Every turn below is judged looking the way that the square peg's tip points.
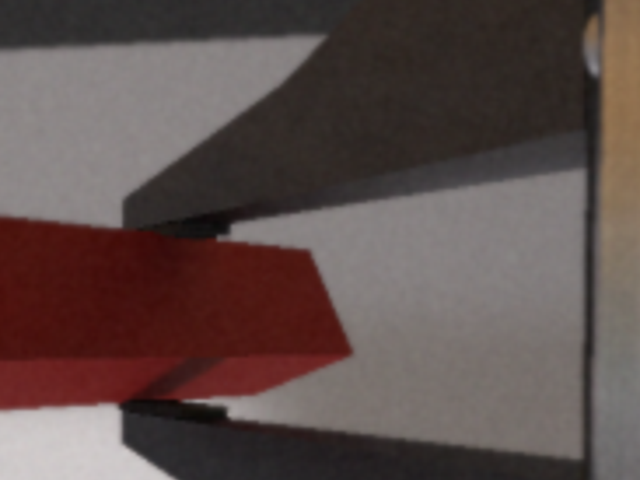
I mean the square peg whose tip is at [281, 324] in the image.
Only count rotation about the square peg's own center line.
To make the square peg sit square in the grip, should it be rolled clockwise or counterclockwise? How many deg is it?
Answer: clockwise, 23.6 degrees
